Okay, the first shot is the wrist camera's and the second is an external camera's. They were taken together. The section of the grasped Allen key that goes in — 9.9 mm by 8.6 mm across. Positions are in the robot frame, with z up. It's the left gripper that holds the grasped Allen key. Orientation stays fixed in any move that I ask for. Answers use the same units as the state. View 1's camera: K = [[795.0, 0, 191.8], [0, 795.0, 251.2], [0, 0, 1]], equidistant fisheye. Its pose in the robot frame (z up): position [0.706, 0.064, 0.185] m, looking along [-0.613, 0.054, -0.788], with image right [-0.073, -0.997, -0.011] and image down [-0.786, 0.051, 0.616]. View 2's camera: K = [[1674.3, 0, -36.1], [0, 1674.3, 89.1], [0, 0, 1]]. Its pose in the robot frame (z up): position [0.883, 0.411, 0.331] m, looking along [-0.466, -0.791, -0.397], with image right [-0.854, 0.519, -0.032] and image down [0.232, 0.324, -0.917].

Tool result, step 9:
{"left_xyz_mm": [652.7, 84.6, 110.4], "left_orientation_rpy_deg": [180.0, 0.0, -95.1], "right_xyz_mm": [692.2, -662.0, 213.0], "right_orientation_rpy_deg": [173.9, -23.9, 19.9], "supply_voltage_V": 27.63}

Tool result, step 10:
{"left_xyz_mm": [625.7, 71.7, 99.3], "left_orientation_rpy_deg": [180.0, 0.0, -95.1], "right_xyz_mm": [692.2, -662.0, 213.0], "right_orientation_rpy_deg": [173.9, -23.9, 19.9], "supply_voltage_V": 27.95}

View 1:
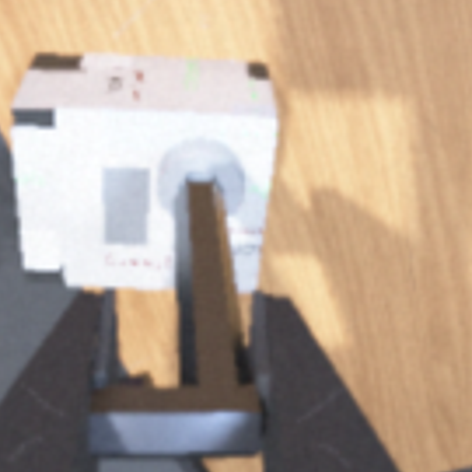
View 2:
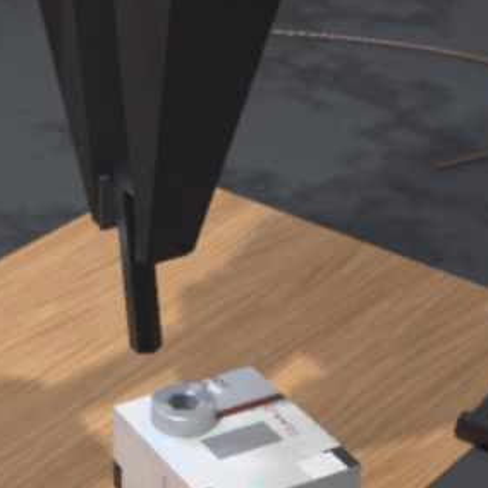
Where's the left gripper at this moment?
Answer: [625.7, 71.7, 99.3]
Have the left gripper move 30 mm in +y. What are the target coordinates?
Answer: [625.7, 101.7, 99.3]
